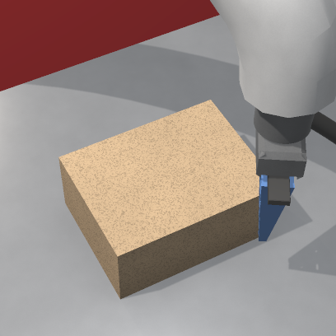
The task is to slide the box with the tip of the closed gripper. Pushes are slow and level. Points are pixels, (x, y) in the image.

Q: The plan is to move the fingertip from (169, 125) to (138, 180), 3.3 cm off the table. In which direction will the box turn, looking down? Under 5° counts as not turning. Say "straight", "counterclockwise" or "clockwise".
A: counterclockwise
